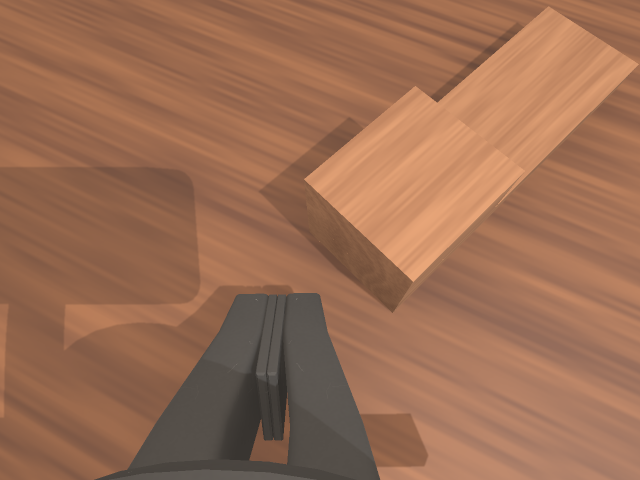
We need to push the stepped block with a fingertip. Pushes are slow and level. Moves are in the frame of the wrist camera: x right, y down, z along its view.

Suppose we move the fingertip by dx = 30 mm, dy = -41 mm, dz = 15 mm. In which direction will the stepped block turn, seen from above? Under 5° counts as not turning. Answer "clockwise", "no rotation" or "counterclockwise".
clockwise

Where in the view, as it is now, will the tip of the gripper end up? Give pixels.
(375, 193)

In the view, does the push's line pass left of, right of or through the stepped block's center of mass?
Left of it

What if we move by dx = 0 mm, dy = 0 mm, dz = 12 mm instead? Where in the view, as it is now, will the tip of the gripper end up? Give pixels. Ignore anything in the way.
(283, 318)
